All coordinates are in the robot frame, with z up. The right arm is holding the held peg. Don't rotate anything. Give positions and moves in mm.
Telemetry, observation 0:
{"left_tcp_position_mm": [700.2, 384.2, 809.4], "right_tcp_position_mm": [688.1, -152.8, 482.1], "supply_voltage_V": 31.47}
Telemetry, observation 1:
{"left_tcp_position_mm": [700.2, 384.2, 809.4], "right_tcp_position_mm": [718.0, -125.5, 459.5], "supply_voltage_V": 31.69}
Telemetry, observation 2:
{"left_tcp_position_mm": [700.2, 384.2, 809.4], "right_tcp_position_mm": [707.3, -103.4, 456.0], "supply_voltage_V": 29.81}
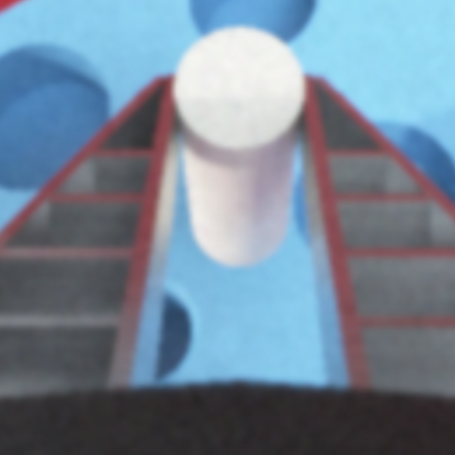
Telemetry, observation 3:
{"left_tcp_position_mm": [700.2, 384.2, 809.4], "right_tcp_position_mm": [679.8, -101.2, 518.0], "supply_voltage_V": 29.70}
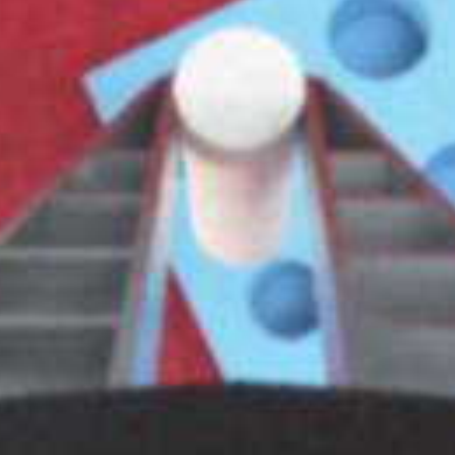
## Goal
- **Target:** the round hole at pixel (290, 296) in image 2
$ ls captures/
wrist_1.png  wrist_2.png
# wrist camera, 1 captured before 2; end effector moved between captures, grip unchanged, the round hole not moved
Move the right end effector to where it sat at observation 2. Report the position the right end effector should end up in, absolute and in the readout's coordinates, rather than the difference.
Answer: [707.3, -103.4, 456.0]
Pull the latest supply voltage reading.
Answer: 29.70 V
